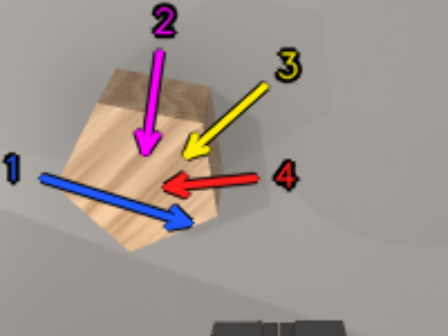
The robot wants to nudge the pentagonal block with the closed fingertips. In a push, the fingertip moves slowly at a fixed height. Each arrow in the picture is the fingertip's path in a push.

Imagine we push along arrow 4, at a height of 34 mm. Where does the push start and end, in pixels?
From (254, 178) to (167, 187)

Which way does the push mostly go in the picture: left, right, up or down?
left

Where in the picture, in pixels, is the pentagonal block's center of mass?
(148, 156)

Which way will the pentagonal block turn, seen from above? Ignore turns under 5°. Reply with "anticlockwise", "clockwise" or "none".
clockwise
